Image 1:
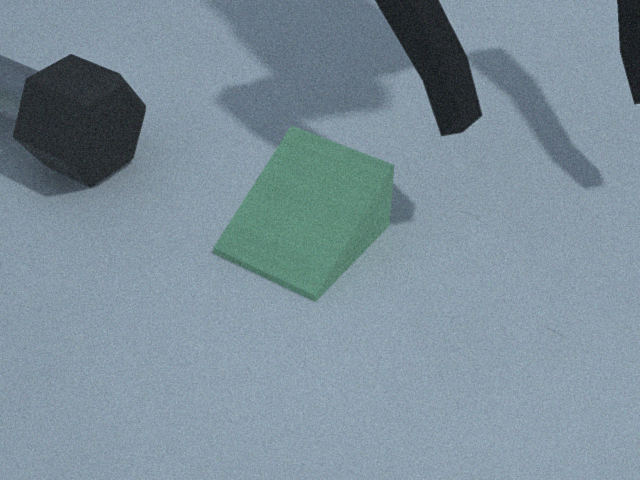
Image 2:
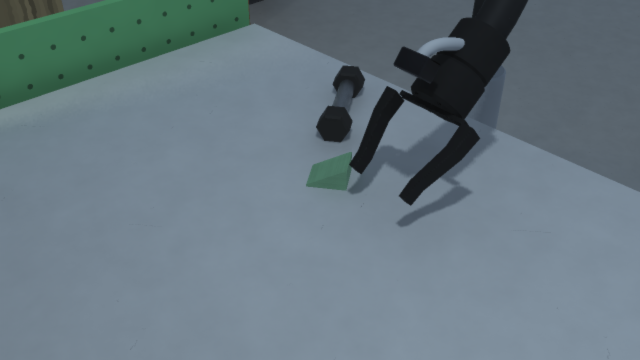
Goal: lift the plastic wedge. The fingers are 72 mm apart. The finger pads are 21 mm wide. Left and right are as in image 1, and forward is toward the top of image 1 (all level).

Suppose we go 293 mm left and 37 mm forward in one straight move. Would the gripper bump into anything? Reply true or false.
true
